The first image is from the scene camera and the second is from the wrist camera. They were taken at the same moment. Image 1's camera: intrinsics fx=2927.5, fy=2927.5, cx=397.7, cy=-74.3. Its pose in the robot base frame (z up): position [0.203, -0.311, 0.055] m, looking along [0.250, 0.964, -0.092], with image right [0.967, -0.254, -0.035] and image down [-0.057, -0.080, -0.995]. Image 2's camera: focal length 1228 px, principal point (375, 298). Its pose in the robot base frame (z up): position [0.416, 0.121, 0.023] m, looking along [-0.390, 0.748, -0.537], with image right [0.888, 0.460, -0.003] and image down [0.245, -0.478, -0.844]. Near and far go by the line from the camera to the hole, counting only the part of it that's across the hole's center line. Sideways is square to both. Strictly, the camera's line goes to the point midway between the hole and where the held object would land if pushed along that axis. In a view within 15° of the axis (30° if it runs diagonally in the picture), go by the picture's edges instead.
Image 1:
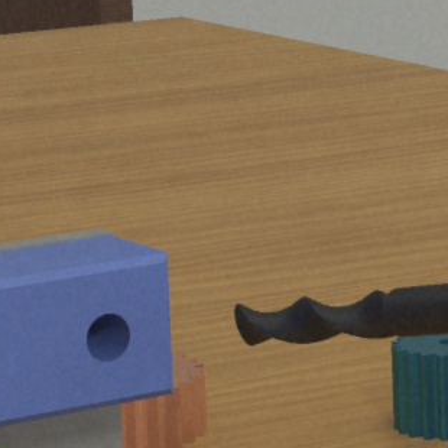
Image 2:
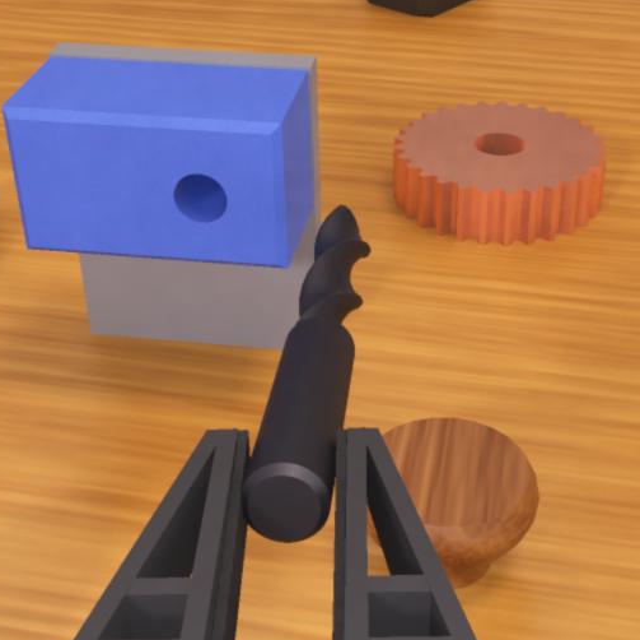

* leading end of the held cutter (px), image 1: (245, 324)
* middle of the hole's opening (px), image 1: (108, 337)
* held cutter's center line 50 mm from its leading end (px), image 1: (389, 313)
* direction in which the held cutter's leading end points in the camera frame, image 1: [-0.61, 0.15, 0.77]
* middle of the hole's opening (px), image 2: (200, 198)
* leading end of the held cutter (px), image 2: (346, 230)
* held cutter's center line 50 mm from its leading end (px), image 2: (322, 338)
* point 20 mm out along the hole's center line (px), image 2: (170, 252)
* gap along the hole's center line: 7 mm
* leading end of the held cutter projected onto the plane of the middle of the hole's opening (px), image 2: (353, 211)
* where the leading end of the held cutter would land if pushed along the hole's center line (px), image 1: (228, 318)
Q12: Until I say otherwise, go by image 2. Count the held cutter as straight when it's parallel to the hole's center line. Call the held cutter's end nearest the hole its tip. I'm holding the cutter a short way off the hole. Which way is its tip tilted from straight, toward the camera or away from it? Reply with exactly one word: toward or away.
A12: away
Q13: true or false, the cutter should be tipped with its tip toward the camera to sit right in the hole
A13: true
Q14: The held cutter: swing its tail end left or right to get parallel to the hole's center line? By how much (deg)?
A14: 0°
